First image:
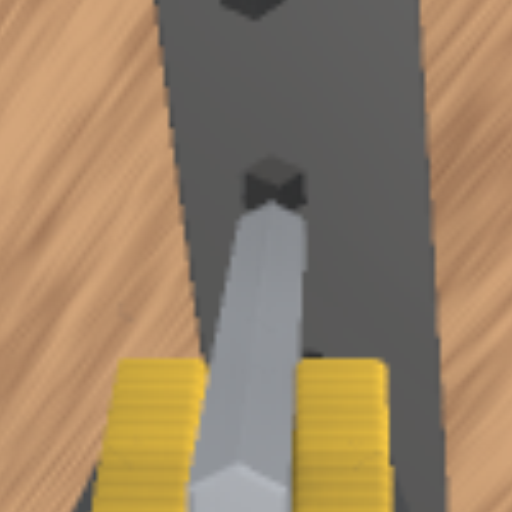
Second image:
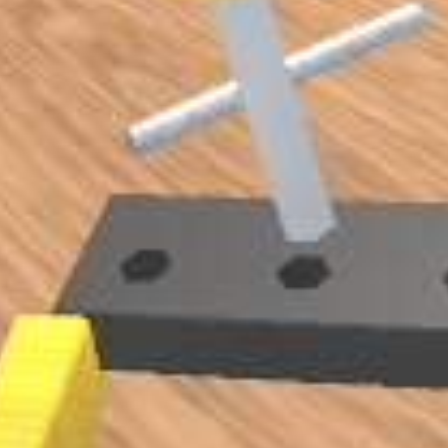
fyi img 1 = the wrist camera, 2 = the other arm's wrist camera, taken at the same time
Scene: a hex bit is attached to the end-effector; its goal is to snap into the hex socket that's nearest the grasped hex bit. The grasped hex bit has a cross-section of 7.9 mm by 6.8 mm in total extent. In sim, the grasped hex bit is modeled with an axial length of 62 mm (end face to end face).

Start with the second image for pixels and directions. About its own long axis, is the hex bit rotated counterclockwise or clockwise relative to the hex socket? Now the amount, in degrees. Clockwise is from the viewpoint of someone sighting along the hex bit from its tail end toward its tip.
Clockwise, 5°
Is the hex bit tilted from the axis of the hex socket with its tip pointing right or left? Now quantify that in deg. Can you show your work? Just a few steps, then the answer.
Tip at (310,228)
30 mm back along its center line: (248,34)
If it were straight, that would be at (282,33)
The difference has a component of 33.9 px left
At about 8.1 px/mm, that's 33.9 / 8.1 = 4.2 mm
Its tail end leans asin(4.2 / 30) = 8° that way, so its tip points right
So: Right, 8°
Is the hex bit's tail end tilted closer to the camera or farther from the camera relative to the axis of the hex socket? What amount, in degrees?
Farther, 3°
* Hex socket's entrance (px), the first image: (272,188)
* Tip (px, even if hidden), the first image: (271,235)
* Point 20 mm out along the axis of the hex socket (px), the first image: (265,273)
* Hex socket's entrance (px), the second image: (303,272)
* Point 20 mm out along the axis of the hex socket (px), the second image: (285,153)
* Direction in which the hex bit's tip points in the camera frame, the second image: [0.17, 0.81, 0.56]
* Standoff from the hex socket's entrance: 7.9 mm
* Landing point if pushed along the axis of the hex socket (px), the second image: (316,273)
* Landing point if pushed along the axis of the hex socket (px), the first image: (274,204)
